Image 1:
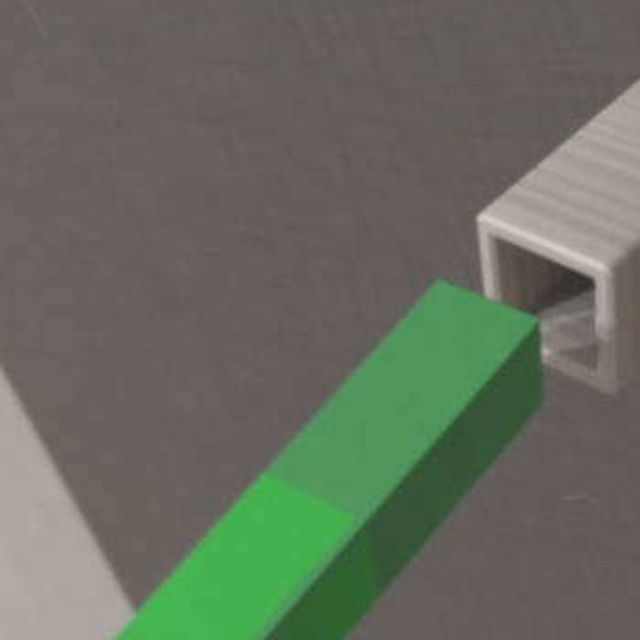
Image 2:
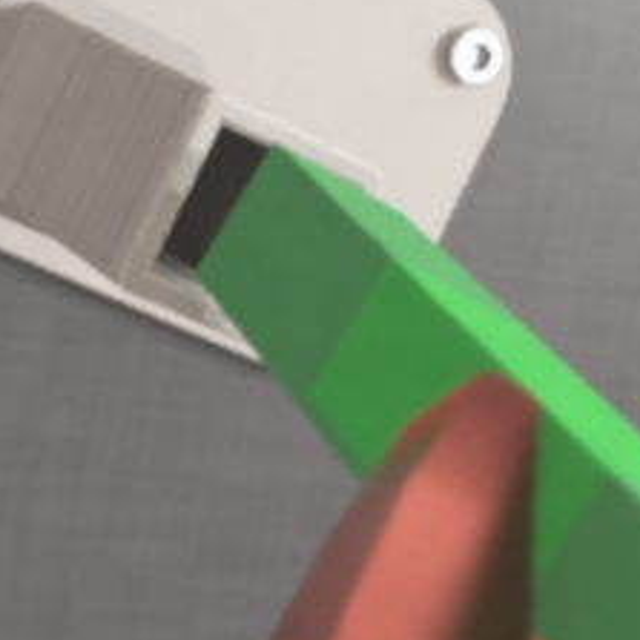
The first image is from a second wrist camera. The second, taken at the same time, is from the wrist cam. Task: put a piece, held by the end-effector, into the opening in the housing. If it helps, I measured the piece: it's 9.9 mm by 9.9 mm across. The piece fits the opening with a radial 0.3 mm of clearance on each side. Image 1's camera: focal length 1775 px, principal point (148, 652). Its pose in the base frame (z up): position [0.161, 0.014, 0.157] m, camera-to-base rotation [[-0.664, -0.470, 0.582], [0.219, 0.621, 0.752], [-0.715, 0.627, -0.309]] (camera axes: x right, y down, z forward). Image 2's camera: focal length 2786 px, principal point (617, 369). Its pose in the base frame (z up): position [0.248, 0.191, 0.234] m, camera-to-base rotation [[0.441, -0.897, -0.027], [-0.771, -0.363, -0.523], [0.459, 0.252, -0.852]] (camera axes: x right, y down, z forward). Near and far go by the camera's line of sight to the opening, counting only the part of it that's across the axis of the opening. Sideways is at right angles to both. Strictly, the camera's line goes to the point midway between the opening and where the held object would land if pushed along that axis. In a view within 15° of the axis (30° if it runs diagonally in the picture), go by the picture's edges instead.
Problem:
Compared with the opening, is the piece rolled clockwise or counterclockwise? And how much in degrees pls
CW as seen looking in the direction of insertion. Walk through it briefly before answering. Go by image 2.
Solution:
Across its tip, its midline runs from (261, 296) to (330, 183)
Matched to the opening, that would run from (264, 298) to (327, 181)
So it's rolled about 3° clockwise
So: 3° clockwise
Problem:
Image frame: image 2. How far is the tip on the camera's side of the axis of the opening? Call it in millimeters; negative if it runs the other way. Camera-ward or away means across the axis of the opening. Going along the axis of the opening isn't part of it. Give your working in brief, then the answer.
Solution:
Image 2: tip at (295, 240), opening at (255, 230)
Image 1: tip at (496, 336), opening at (544, 307)
Let g be the gap along the axis, d the offset away from image 2's camera, and s the offset downward in image 2
s ≈ -0.8 mm
In image 2 it looks 2.5 mm out along the axis: 0.4 g + 0.92 d = 2.5
In image 1 it looks 4.5 mm out along the axis: 0.82 g - 0.48 d - 0.3 s = 4.5
Solving: g = 5.4 mm, d = 0.4 mm
So: -0.4
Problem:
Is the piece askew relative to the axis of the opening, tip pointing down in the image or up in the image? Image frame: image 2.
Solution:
Up
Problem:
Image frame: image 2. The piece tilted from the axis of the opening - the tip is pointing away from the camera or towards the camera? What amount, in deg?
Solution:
2° away
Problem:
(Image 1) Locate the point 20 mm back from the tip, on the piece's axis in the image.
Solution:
(357, 495)
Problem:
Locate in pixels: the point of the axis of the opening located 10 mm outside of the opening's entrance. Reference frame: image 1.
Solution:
(467, 374)
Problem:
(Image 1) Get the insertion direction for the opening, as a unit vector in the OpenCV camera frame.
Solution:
[0.71, -0.63, 0.31]
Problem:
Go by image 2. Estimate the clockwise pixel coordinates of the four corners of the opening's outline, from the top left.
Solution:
(222, 124), (357, 189), (287, 332), (151, 272)
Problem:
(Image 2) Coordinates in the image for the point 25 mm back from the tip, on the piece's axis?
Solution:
(418, 371)
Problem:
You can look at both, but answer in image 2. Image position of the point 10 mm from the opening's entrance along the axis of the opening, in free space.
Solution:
(312, 264)
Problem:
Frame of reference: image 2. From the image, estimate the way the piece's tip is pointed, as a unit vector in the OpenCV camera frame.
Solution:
[-0.37, -0.33, 0.87]
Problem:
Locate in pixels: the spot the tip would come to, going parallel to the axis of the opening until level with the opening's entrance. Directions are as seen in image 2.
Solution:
(266, 222)
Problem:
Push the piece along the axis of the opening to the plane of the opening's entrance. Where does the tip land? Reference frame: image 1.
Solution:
(537, 300)
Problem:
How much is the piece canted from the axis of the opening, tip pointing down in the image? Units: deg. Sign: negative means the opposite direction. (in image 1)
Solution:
-7
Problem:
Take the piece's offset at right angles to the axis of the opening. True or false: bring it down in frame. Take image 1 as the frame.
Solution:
True
